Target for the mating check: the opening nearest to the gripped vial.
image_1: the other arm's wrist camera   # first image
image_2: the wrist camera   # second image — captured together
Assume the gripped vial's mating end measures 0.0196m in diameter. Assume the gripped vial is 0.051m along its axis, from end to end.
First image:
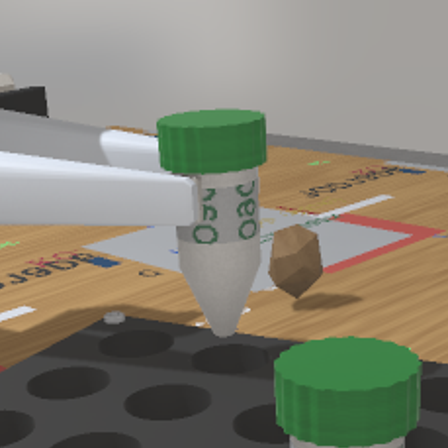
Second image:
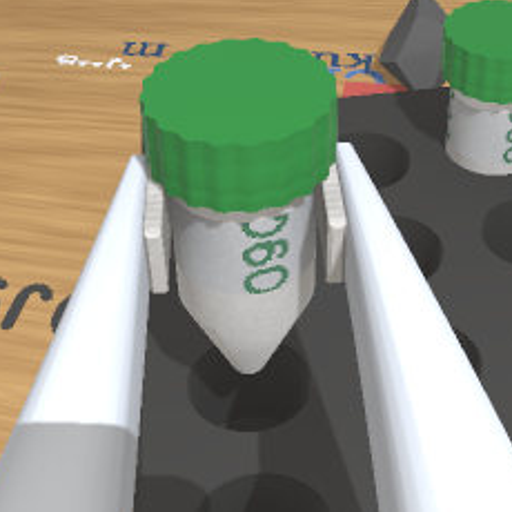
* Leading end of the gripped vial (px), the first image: (224, 333)
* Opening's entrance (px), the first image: (229, 358)
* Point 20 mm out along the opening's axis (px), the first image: (225, 280)
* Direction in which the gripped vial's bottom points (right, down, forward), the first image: [0.05, 0.90, 0.43]
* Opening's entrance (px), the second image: (249, 382)
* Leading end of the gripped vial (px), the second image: (248, 362)
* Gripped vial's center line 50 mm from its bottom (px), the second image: (238, 94)
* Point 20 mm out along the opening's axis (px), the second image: (245, 296)
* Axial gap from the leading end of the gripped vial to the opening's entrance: 7 mm
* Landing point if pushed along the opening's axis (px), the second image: (249, 388)
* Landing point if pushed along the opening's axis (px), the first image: (225, 358)
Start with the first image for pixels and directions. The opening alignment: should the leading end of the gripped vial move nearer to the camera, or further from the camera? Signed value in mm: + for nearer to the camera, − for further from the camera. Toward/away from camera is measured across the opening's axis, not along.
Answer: 1
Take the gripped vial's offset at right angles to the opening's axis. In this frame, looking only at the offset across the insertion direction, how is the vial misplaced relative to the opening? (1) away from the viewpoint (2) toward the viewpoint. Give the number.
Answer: 1
